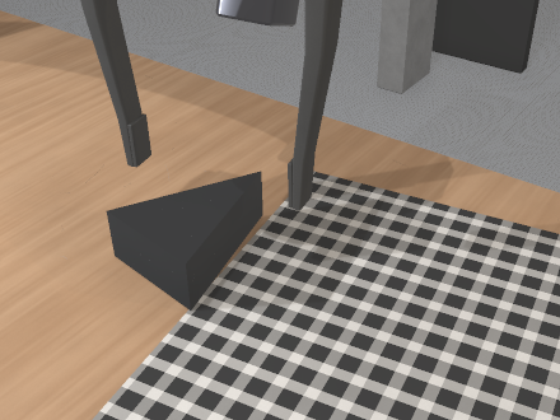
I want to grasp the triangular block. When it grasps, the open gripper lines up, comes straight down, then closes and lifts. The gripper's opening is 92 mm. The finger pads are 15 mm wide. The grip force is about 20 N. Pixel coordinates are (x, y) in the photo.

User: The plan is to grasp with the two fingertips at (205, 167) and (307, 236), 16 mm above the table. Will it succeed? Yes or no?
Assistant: Yes
